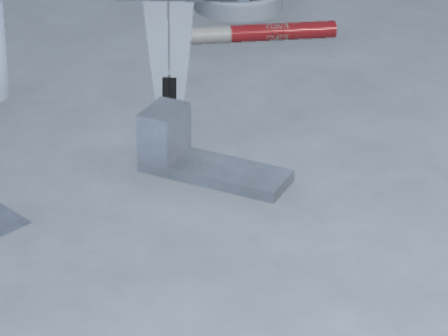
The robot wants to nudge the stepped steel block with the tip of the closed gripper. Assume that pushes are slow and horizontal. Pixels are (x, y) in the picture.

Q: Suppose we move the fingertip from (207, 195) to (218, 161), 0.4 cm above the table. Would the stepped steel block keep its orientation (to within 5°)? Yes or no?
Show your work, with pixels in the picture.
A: In the picture, it goes mostly up.
The center of mass is at (190, 151). Projected to the push's height, it's at (190, 165).
The push's line passes right of the center of mass.
Pushing up, right of the center of mass, turns it counterclockwise.
Answer: No
